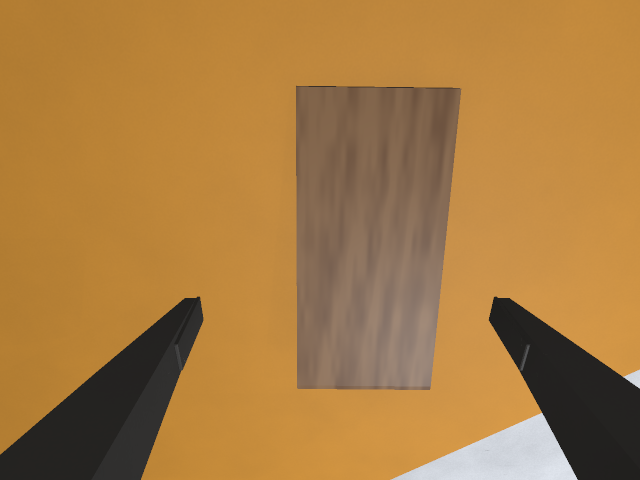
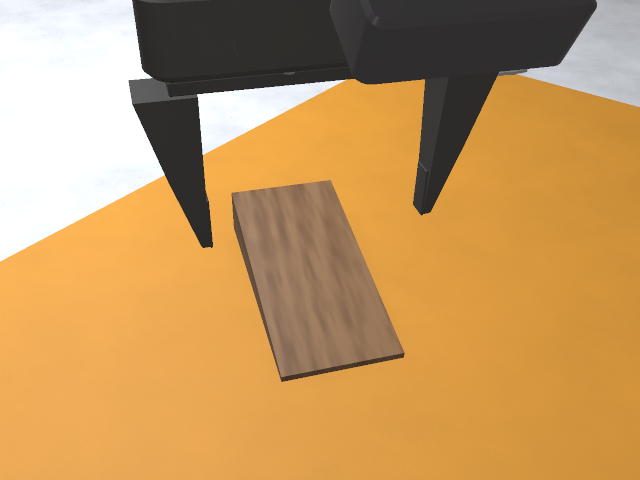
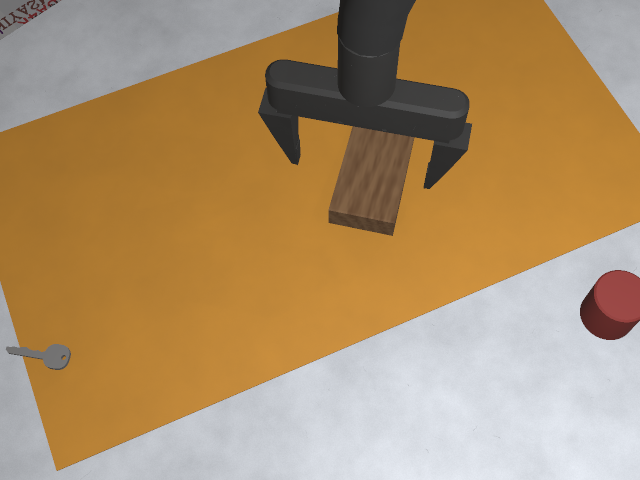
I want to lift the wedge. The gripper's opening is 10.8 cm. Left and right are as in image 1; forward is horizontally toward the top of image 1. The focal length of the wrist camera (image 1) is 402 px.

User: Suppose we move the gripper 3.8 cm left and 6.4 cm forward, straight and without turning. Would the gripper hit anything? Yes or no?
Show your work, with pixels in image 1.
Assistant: Path of the gripper's tip: (346, 308) to (229, 135)
Height above the table: 2.4 cm to 2.4 cm
Nothing is in the way.
Answer: No

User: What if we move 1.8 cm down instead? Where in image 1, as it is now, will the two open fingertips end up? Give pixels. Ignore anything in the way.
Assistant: (213, 282) and (474, 282)
